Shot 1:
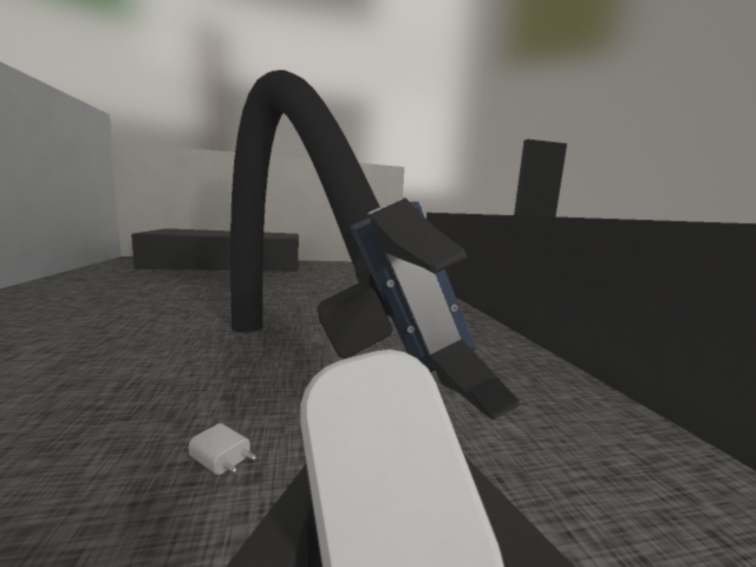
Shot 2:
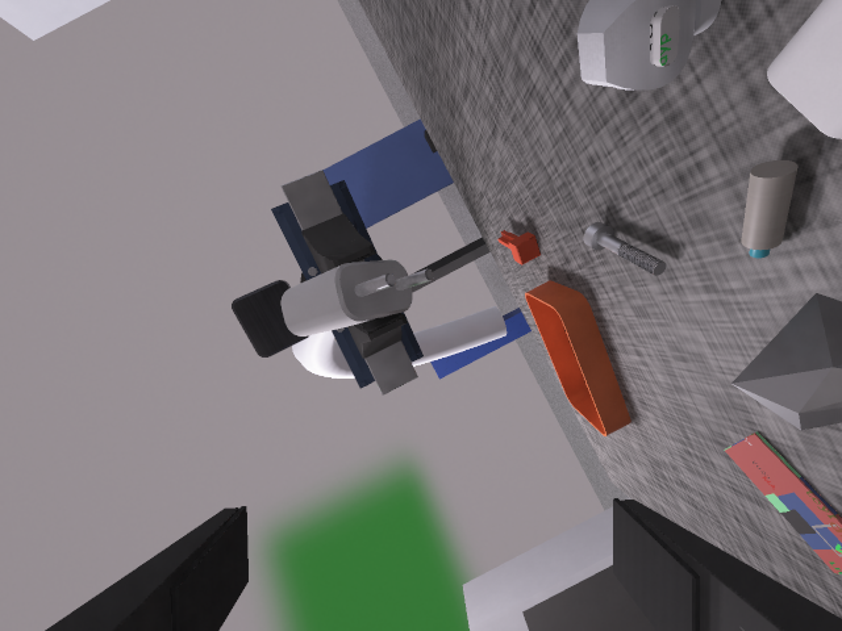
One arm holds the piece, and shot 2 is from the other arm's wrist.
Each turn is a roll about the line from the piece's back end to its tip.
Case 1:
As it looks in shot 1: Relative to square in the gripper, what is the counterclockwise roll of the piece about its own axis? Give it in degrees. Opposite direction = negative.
15
